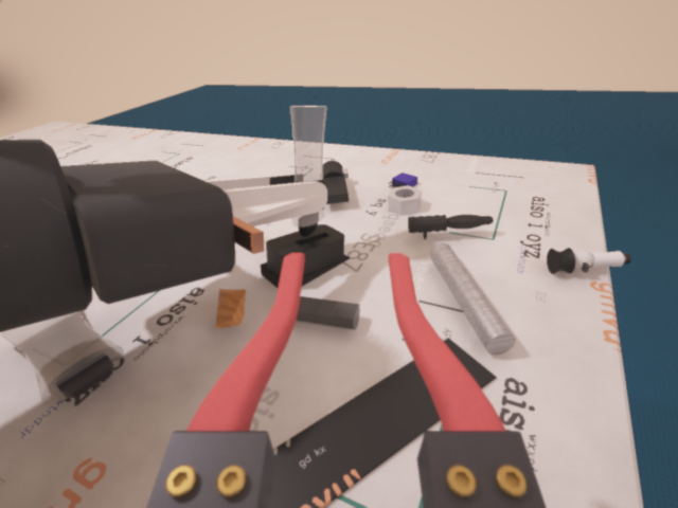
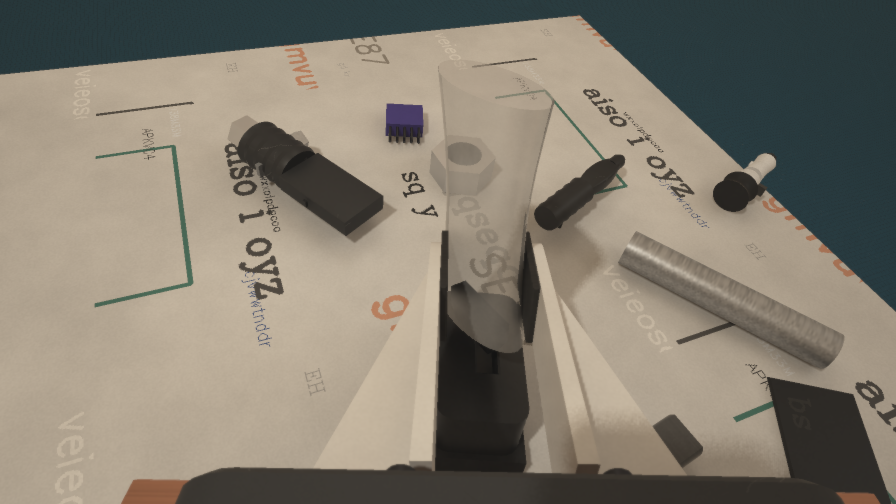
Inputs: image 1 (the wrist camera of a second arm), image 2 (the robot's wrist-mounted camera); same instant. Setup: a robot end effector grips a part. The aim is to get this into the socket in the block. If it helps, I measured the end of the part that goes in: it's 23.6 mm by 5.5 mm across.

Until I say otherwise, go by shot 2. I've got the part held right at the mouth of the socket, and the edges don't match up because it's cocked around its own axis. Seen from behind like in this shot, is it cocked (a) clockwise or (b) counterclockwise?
b

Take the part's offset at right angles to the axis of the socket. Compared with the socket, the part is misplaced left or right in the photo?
Left

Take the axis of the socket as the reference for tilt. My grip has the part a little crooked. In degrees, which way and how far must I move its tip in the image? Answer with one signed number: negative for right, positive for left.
6.1°

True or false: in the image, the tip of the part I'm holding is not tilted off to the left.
True

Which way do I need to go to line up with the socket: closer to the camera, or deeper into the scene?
Deeper into the scene.

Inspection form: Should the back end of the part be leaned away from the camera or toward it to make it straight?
The back end should be leaned 3.5° toward the camera.

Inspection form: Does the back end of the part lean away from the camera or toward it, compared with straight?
The back end leans 3.5° away from the camera.

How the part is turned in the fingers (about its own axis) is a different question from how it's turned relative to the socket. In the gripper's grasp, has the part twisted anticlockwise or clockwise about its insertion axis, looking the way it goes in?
Anticlockwise
